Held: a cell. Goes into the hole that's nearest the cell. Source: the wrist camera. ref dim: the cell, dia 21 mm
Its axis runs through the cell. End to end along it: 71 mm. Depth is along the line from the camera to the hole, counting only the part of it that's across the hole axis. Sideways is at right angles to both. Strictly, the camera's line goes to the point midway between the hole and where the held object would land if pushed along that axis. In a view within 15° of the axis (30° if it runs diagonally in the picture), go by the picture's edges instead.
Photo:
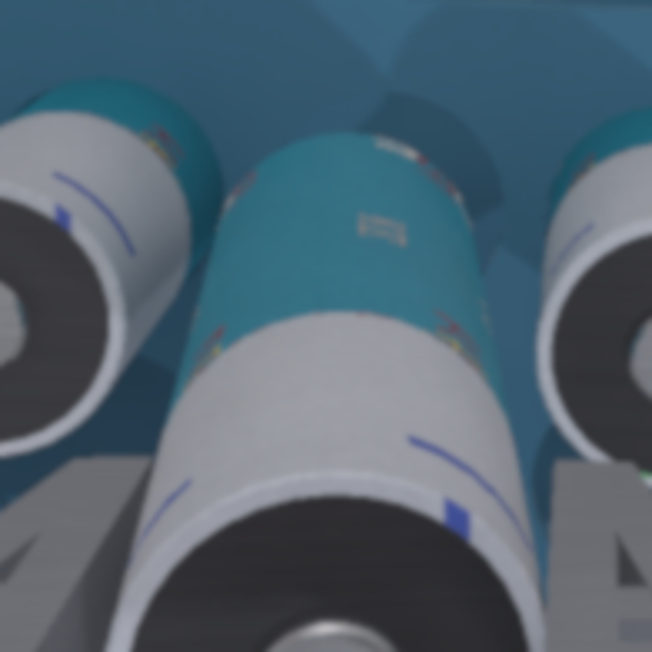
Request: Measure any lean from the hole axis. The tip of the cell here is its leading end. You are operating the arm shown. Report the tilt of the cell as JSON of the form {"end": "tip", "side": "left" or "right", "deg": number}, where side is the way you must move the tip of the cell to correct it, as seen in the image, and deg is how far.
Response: {"end": "tip", "side": "right", "deg": 6}
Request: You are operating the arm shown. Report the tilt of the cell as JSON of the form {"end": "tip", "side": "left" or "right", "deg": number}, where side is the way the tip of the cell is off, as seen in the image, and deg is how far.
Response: {"end": "tip", "side": "left", "deg": 6}
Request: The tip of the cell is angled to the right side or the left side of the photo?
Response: It is angled to the left side.
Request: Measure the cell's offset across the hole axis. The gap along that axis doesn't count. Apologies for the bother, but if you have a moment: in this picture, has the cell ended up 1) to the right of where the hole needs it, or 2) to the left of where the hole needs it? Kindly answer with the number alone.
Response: 2
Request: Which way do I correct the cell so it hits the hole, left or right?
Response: right
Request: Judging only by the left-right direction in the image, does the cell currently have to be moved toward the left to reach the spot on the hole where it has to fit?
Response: No
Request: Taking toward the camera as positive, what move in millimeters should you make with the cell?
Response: -1 mm
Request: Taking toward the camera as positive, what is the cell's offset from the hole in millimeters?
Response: 1 mm
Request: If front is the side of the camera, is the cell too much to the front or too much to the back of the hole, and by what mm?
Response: Too much to the front, 1 mm.
